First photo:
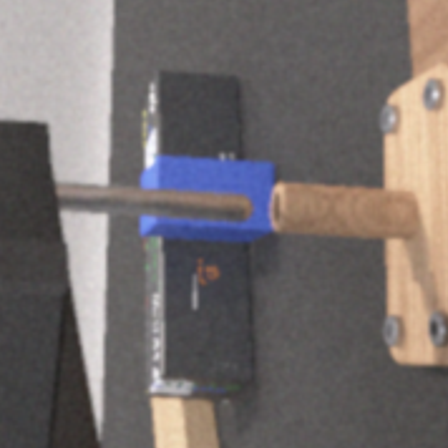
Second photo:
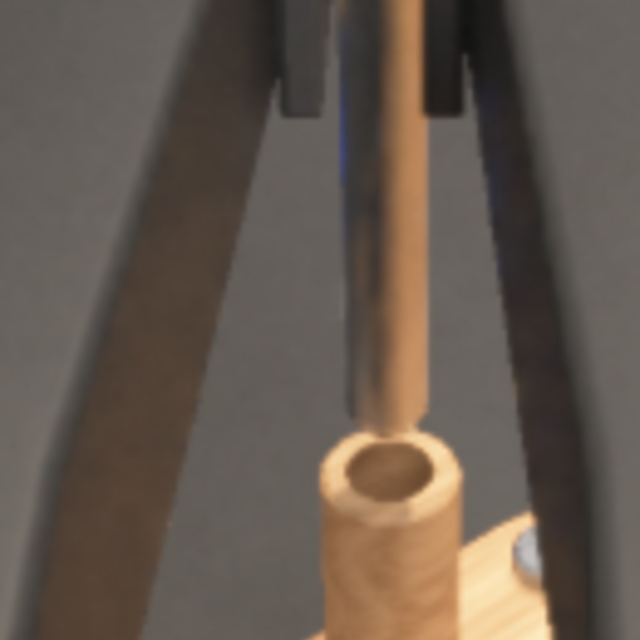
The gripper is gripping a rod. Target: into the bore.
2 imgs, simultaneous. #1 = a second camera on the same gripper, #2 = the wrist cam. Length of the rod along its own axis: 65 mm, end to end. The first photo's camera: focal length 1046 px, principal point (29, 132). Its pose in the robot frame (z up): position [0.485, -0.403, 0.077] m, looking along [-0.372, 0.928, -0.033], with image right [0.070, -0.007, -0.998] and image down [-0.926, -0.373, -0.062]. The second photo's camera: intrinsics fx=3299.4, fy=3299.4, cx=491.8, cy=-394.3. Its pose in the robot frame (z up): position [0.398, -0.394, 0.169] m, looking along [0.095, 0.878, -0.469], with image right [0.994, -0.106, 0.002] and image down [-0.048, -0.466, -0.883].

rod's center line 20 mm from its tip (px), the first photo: (137, 201)
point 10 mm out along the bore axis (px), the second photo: (387, 343)
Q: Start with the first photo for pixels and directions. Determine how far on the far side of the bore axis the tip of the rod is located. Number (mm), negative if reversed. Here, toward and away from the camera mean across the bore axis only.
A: -1
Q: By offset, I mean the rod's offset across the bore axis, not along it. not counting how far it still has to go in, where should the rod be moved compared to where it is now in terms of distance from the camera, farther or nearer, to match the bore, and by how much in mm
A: farther, 1 mm
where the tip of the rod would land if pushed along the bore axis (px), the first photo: (277, 210)
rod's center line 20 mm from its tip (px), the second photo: (384, 160)
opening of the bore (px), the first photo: (276, 207)
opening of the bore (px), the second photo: (390, 470)
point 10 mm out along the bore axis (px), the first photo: (219, 203)
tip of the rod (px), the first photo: (252, 209)
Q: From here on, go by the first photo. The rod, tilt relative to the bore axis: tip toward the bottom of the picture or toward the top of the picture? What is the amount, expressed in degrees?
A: 0°
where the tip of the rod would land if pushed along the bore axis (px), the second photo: (387, 480)
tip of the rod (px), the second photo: (386, 426)
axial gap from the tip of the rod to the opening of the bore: 4 mm
